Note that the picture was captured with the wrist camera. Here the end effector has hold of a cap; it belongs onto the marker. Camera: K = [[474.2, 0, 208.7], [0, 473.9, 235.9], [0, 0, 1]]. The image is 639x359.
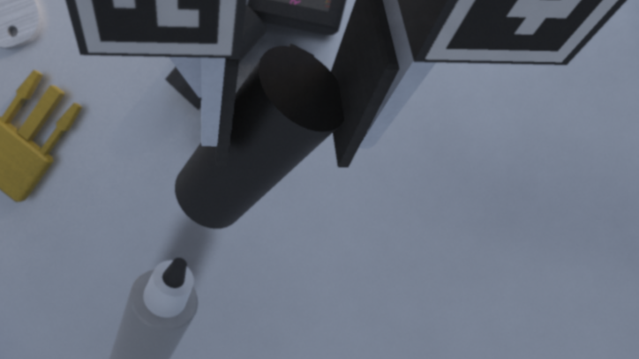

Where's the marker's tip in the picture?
(179,263)
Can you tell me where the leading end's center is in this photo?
(209,195)
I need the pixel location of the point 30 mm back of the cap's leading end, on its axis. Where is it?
(284,109)
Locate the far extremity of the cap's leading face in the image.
(221,169)
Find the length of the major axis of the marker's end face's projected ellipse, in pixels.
15 px
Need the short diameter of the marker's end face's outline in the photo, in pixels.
12 px
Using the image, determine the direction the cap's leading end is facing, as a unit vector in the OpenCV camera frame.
[-0.41, 0.39, 0.82]
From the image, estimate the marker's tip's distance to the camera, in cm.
12.3 cm
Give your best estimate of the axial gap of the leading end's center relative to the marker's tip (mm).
27 mm
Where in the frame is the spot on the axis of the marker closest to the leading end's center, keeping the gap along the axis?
(209,196)
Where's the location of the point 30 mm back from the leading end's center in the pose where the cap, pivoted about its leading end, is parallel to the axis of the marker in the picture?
(259,80)
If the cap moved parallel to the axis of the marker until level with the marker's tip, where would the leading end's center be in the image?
(179,262)
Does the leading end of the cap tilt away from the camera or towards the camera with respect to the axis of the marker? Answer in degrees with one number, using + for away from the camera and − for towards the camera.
7
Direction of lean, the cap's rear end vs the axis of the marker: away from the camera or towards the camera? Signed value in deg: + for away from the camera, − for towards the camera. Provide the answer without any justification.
-7
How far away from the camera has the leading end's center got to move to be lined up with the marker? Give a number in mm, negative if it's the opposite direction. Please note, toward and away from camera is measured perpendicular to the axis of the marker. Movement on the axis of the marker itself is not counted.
0
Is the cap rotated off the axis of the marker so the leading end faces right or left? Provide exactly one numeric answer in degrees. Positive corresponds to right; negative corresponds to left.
-11
